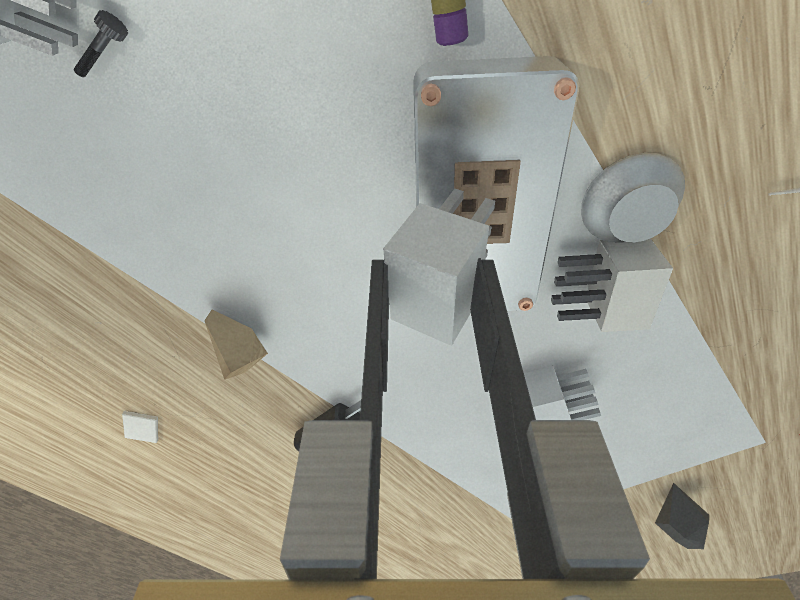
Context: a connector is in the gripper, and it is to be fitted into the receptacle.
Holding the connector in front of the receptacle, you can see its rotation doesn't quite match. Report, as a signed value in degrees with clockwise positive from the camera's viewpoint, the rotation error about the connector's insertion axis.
+3 degrees

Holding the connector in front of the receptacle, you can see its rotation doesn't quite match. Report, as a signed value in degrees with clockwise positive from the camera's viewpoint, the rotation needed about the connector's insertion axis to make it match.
-3 degrees

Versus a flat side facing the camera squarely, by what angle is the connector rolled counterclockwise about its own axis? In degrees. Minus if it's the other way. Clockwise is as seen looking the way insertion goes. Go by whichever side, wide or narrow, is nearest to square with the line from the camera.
21
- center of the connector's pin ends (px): (471, 223)

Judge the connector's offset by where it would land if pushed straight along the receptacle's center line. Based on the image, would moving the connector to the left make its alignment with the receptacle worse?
Yes

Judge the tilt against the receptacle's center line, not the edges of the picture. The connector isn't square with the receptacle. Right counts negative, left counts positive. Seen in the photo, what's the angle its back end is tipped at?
32°

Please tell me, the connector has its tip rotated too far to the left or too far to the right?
Too far to the right.

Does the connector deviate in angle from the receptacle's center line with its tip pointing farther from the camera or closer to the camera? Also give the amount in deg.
closer, 1°

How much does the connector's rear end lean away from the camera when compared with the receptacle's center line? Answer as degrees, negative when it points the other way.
1
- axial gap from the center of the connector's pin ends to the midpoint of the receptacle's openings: 12.6 mm
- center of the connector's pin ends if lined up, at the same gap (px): (488, 222)
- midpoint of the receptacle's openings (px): (484, 206)
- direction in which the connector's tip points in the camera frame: [0.50, -0.69, 0.52]
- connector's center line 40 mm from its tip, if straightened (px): (487, 291)
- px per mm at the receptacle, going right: 2.6
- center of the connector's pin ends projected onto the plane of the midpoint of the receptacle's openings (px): (467, 207)
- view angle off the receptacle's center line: 31°
